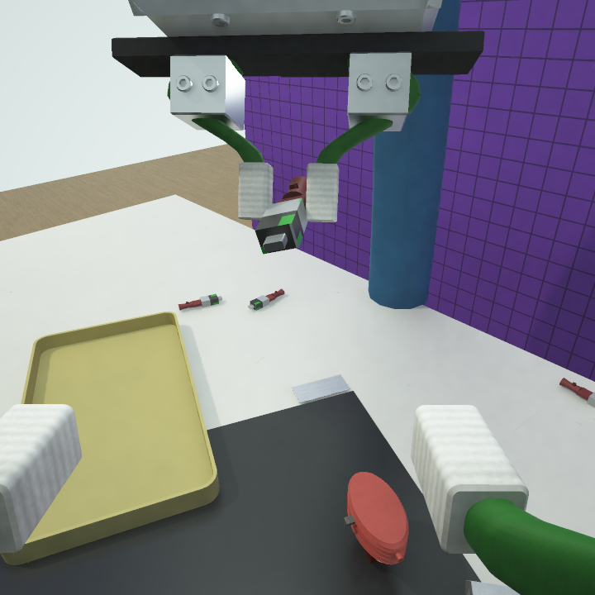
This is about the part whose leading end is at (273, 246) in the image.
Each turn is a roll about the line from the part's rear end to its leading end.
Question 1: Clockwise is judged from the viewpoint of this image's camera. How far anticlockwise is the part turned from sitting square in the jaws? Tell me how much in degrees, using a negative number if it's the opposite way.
14

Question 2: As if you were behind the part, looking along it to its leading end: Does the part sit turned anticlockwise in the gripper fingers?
No

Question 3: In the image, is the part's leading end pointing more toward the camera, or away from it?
Toward
